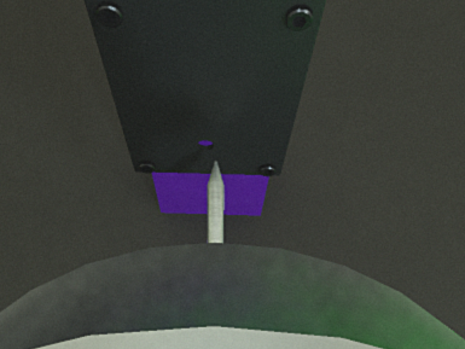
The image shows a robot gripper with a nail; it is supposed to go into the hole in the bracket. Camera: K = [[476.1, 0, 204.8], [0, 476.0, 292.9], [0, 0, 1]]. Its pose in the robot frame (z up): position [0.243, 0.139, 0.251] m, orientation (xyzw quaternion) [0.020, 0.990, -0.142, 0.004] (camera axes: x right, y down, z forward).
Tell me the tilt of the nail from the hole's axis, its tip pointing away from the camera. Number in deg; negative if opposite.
-11

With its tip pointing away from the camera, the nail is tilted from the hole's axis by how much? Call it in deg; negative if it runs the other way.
-11

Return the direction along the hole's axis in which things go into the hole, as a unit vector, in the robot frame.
[-0.08, -1.00, 0.00]

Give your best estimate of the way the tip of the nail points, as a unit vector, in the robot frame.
[-0.05, -0.98, 0.19]

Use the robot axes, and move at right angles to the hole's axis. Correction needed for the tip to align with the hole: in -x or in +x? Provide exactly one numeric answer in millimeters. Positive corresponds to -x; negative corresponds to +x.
-4

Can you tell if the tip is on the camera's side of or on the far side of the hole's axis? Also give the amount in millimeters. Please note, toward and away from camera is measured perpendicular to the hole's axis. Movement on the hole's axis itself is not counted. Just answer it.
3 mm to the camera's side

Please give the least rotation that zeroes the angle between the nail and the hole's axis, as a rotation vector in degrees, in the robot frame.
[11, -1, -2]

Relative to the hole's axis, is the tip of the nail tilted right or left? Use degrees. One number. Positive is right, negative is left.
-2

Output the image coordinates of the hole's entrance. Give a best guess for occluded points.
[205, 145]

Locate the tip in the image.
[215, 161]

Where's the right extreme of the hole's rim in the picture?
[213, 145]

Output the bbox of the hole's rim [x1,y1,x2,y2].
[196, 140, 213, 150]

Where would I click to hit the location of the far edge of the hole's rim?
[205, 150]

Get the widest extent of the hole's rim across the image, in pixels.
17

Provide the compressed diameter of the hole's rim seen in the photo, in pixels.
10

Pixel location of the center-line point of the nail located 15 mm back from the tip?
[215, 205]

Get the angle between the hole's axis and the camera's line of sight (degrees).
56

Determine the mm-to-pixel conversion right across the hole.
2.9

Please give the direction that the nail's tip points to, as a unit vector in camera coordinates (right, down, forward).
[0.01, -1.00, 0.10]

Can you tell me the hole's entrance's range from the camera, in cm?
17.1 cm

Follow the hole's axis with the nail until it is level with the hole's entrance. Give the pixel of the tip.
[216, 141]
